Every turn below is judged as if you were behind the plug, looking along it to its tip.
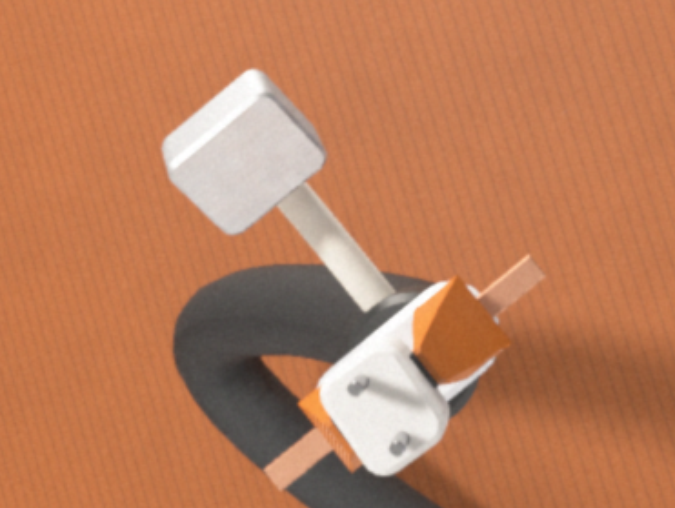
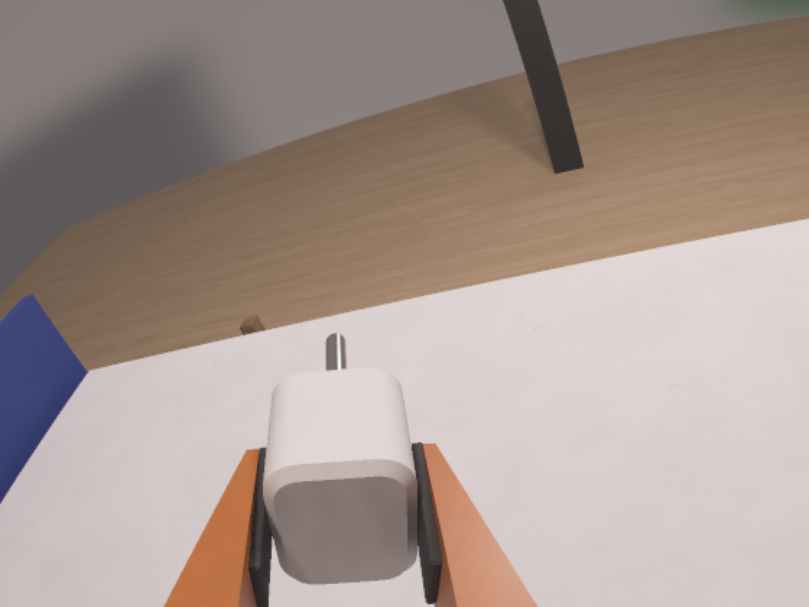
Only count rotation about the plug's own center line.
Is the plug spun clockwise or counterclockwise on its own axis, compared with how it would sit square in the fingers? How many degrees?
3 deg counterclockwise
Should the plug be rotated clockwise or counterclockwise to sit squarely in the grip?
clockwise
